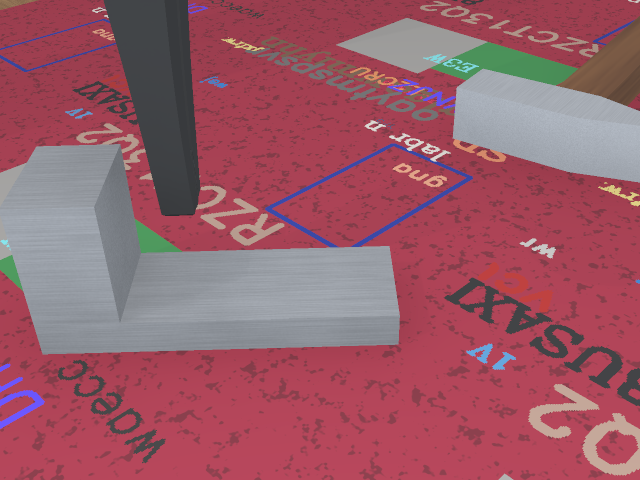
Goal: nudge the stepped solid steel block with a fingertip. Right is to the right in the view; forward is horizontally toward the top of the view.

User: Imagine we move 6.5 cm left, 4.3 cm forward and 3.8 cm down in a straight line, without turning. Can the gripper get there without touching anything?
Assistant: No
